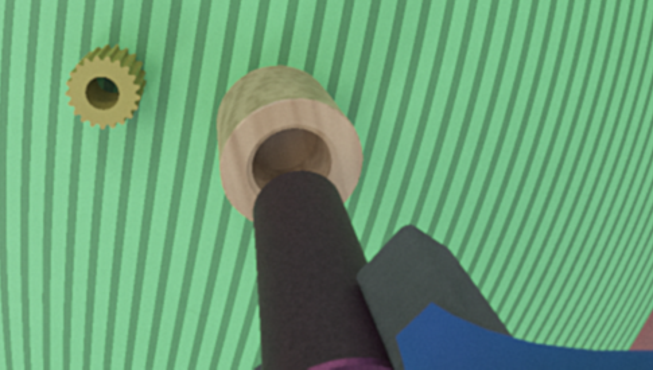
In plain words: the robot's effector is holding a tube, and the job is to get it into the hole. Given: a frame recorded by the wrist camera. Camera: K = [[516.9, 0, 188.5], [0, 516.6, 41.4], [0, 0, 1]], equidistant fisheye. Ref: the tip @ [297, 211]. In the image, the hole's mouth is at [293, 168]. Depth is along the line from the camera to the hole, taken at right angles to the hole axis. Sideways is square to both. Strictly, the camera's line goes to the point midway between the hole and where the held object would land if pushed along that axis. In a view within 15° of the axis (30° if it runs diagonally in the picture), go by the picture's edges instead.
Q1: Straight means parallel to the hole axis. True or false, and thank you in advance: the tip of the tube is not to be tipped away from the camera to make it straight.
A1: True

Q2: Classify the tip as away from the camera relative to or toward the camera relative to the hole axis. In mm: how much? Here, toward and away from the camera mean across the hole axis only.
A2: 3.4 mm toward

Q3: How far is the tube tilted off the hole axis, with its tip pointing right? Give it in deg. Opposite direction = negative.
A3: 2

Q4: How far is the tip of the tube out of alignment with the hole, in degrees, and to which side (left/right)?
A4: 2 degrees, right

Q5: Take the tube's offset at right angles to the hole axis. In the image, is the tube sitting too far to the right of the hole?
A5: No

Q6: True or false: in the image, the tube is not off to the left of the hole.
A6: False
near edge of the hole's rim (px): [280, 132]
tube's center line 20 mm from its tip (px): [309, 263]
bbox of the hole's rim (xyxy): [252, 130, 332, 203]
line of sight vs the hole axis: 27°
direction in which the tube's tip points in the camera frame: [0.08, -0.18, 0.98]
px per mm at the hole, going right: 3.8
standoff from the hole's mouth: 26.8 mm
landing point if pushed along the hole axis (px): [280, 160]
